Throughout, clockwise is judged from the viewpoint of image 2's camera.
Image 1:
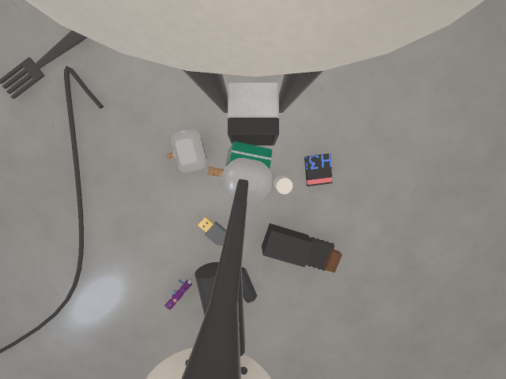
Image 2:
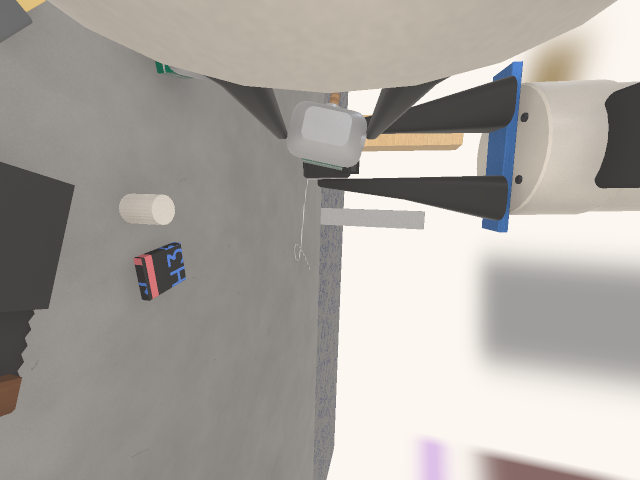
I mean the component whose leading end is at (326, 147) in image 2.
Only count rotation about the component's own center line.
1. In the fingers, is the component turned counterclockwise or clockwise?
clockwise

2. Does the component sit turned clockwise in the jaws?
yes
